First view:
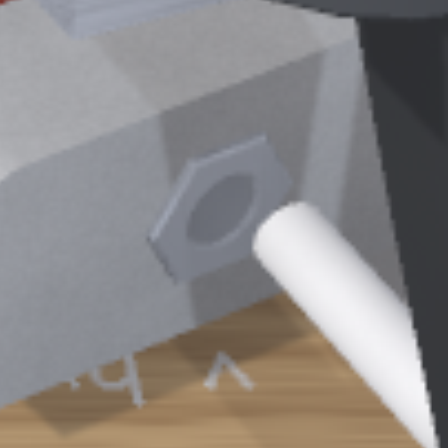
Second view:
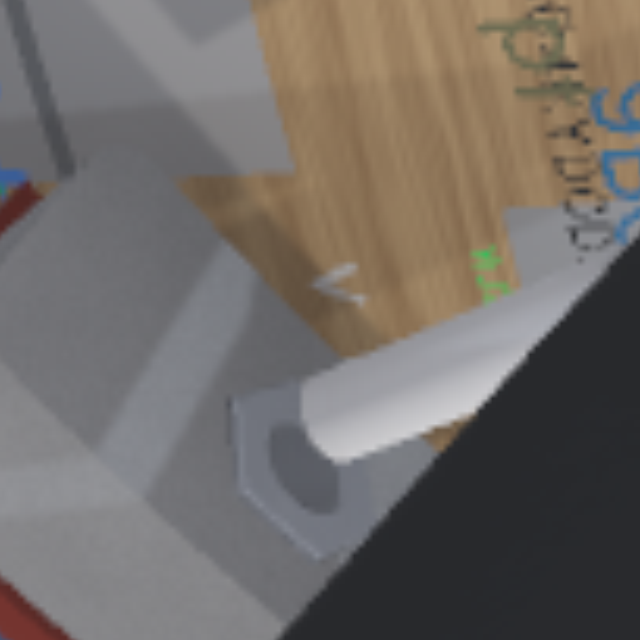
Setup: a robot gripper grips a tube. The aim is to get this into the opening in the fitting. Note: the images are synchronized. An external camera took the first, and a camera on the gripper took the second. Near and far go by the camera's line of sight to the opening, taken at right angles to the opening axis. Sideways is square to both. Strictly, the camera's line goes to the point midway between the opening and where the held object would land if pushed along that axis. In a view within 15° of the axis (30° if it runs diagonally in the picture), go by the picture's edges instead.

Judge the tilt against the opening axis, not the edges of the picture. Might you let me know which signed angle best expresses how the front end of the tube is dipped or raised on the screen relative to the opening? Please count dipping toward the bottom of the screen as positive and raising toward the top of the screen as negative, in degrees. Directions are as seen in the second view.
-8°

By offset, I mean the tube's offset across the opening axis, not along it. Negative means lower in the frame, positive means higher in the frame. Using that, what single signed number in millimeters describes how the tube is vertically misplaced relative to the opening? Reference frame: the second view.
+2.4 mm

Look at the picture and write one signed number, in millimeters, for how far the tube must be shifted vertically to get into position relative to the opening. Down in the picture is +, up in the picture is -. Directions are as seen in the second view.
+2.4 mm

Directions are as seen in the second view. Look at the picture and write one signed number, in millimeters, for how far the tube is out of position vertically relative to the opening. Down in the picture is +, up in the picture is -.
-2.4 mm

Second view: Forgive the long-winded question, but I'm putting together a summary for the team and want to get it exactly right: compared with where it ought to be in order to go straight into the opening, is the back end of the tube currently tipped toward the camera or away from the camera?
Away

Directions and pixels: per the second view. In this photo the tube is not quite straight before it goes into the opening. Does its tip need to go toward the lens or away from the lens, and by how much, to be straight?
Away from the lens, 3°

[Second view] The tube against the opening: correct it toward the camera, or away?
away

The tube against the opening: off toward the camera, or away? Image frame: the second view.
toward the camera

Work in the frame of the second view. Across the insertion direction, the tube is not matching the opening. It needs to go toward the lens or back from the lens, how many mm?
Back from the lens, 1.5 mm.
